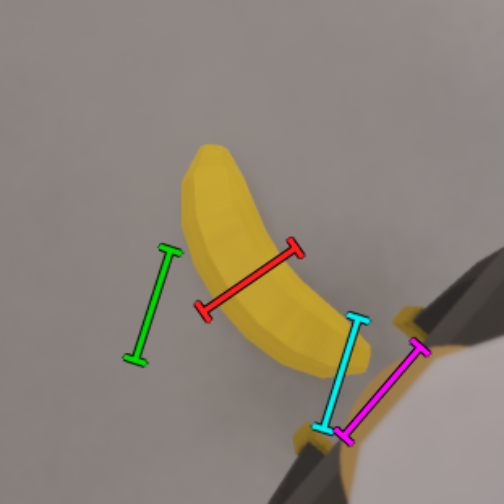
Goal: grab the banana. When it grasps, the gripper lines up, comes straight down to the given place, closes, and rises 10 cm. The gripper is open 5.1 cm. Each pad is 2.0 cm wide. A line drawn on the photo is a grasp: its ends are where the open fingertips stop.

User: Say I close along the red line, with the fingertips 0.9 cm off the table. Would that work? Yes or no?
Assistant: Yes
